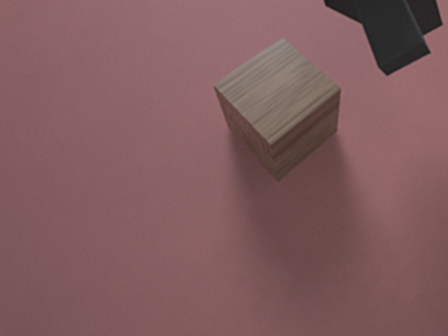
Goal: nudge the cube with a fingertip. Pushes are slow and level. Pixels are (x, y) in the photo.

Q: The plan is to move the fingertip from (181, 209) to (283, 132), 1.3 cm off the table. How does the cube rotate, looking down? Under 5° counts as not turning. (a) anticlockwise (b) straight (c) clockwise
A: a
